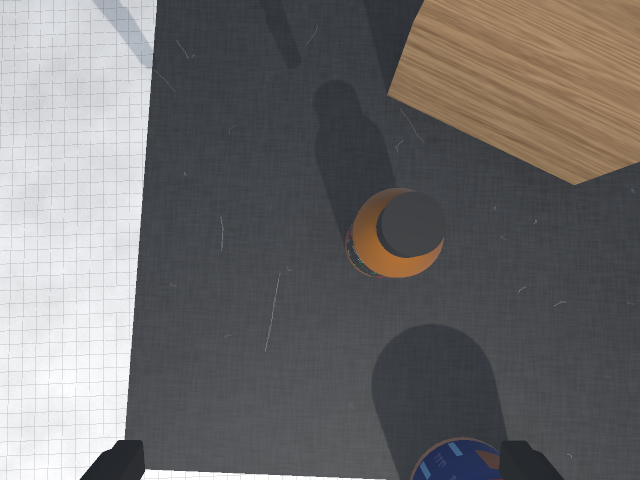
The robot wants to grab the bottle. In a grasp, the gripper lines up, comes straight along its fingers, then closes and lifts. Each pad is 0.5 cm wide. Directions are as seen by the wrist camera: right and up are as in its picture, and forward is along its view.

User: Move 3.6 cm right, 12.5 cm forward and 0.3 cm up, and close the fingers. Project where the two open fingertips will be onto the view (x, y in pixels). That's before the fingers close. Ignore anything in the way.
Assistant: [321, 323] and [467, 323]

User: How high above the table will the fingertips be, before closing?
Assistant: 8.8 cm

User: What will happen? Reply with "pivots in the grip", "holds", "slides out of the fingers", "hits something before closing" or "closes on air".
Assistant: closes on air
